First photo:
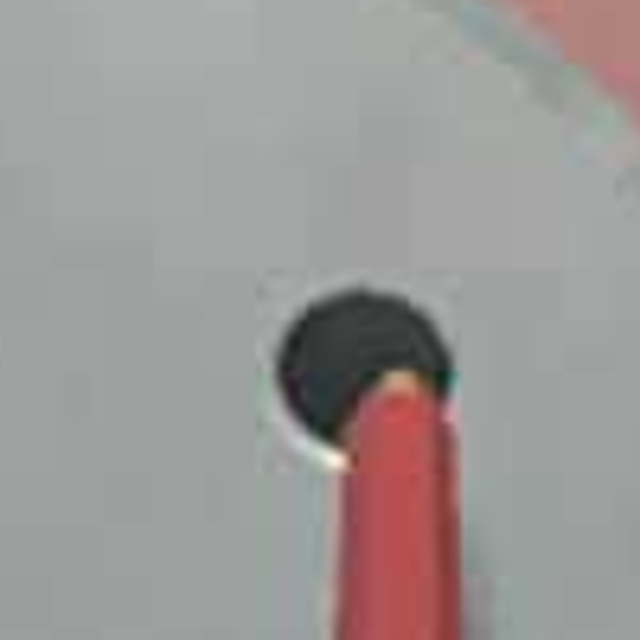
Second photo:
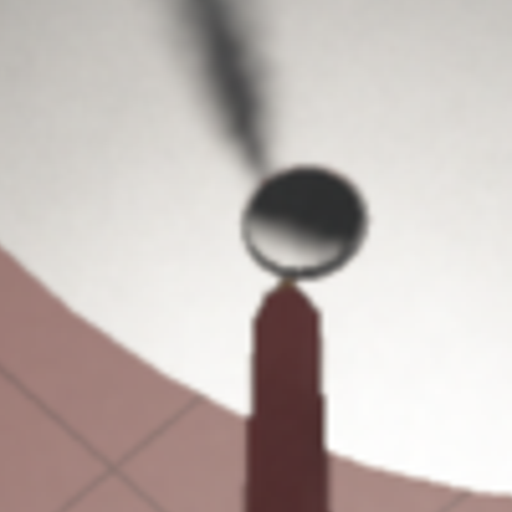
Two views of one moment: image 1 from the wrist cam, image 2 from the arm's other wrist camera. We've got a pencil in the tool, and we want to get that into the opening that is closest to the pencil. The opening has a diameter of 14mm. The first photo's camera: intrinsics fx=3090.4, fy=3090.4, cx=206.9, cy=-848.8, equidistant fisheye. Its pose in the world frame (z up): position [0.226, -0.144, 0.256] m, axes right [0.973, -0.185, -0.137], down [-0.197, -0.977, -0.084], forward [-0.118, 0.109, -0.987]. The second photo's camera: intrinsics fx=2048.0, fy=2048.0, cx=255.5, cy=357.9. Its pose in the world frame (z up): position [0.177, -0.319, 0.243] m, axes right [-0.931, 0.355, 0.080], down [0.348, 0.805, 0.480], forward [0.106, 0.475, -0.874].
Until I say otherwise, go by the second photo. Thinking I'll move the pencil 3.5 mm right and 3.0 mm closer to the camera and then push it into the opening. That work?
Not yet. Tilt the pencil's rear end 4° right and 6° farther from the camera, pivoting on its leading end. Then make that move, and slide it straight in.
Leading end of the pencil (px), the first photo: [399, 371]
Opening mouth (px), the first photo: [362, 379]
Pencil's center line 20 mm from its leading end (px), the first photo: [399, 482]
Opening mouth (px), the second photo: [304, 223]
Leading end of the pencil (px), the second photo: [286, 278]
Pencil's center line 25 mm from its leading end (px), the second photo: [286, 366]
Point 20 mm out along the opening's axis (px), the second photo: [323, 300]
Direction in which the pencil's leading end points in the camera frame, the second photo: [0.01, -0.41, 0.91]
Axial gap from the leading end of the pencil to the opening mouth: 7.1 mm
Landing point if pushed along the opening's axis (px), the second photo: [281, 252]
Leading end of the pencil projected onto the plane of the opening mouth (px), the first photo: [406, 343]
